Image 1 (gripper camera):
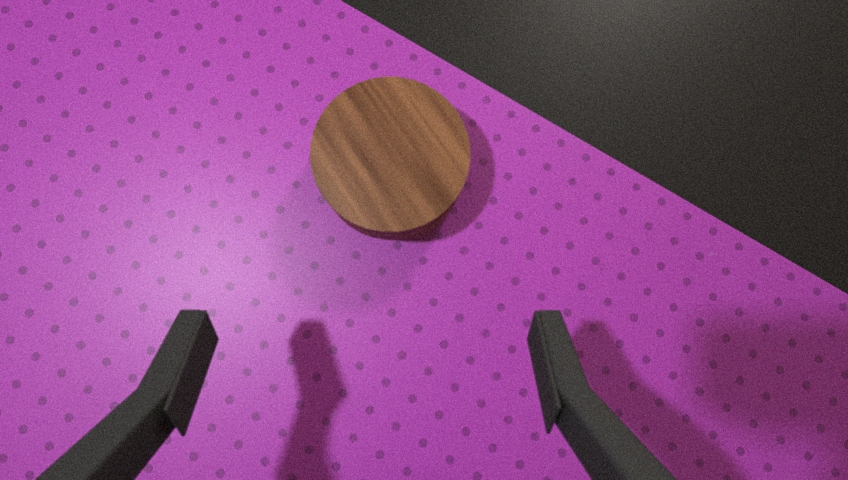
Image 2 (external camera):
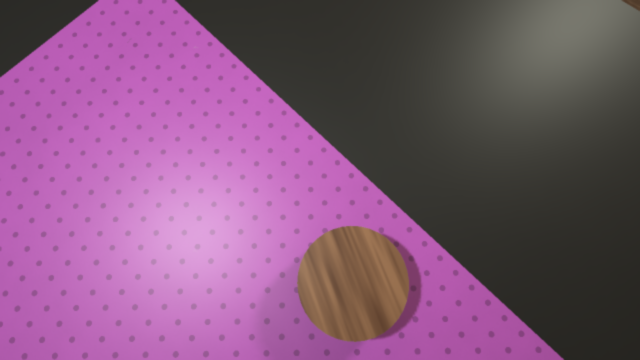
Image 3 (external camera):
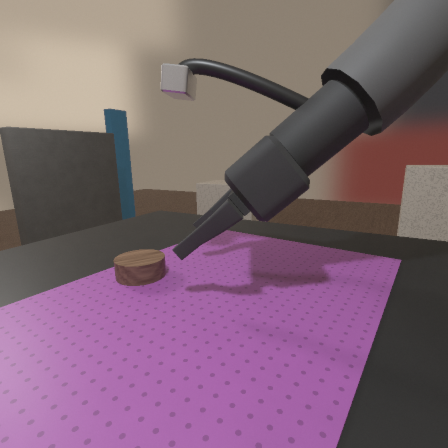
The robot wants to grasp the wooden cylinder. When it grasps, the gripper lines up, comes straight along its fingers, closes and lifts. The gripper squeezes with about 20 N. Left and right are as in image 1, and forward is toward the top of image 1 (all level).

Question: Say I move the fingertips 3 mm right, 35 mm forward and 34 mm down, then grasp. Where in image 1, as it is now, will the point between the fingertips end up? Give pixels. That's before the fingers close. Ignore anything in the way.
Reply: (389, 221)

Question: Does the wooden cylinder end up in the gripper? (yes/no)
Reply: no

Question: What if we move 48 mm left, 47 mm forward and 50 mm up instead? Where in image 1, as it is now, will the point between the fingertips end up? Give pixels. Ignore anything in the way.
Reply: (100, 82)

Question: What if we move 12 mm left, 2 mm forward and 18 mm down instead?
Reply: (338, 317)
